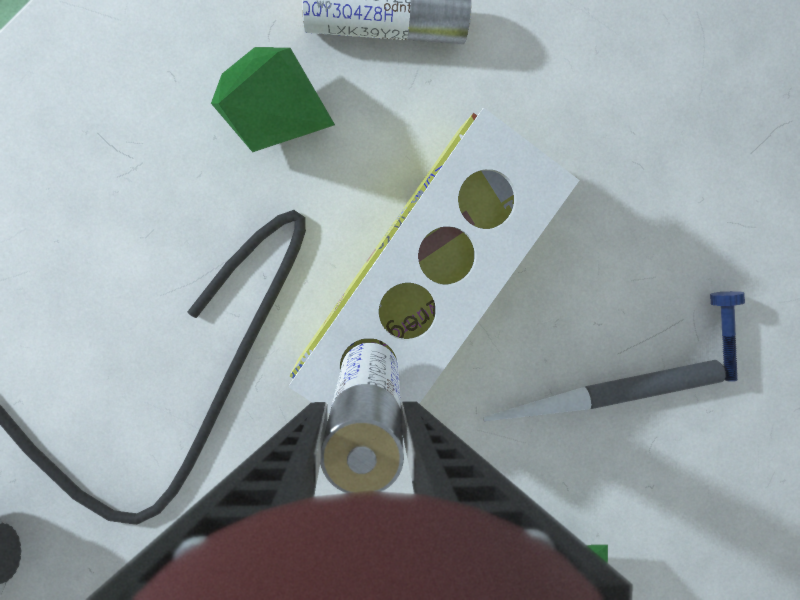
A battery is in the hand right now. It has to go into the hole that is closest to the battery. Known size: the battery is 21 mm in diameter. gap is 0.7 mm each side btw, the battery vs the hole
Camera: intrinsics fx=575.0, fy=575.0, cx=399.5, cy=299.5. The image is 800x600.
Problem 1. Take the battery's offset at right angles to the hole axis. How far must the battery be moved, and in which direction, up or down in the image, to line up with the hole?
1.0 mm down
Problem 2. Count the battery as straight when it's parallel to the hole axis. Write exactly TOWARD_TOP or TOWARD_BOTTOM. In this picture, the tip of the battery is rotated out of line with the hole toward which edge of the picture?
TOWARD_TOP
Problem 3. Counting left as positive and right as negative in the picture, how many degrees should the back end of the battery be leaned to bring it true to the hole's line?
-2.5°
